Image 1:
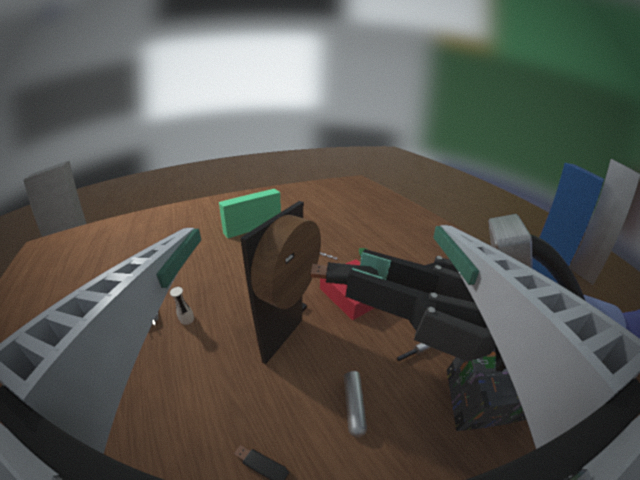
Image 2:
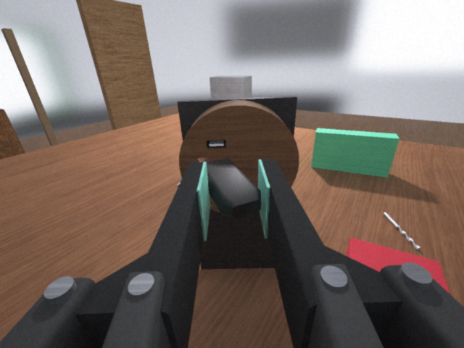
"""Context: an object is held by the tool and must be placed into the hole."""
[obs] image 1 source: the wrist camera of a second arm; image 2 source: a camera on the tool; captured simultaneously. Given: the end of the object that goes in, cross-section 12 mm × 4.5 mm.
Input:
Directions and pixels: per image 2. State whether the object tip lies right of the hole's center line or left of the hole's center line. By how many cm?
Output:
0.25 cm left

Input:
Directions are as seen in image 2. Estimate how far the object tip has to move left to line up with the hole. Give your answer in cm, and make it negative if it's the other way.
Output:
-0.25

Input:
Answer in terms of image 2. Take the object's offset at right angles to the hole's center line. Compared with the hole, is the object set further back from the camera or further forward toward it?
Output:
Further back

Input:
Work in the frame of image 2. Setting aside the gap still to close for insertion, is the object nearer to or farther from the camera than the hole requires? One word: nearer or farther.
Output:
farther

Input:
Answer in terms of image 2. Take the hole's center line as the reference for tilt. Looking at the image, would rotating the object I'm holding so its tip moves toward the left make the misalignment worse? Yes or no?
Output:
Yes

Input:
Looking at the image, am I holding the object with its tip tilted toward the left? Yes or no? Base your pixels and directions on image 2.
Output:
Yes

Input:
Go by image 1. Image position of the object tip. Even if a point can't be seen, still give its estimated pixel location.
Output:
(311, 270)

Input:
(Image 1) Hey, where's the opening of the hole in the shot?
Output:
(290, 258)

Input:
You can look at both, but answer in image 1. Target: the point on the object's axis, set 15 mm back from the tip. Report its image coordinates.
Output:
(330, 272)

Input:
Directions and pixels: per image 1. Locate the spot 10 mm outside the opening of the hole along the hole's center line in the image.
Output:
(300, 261)

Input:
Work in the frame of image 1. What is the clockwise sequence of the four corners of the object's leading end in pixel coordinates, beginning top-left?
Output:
(312, 263), (312, 268), (310, 277), (310, 273)

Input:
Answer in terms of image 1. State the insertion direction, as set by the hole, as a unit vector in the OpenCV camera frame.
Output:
[-0.88, -0.27, 0.38]

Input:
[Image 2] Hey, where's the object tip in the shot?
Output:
(208, 159)

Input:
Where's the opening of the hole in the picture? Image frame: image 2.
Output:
(216, 144)

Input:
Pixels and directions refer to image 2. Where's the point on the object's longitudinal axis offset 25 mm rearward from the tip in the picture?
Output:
(222, 178)

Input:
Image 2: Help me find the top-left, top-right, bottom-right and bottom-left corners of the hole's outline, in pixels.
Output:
(206, 140), (225, 140), (225, 147), (207, 147)

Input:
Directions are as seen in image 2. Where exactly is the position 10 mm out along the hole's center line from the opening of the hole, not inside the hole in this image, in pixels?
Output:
(215, 149)

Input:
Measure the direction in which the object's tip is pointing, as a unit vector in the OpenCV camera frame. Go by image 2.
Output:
[-0.38, -0.42, 0.83]

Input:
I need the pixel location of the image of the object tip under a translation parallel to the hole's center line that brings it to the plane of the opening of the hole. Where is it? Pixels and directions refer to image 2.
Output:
(211, 146)

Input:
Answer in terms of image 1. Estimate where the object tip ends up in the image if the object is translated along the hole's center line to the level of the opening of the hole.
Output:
(288, 261)

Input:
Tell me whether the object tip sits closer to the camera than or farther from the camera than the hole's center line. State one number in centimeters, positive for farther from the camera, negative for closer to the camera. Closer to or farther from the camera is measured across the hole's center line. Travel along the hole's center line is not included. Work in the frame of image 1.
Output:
-0.12
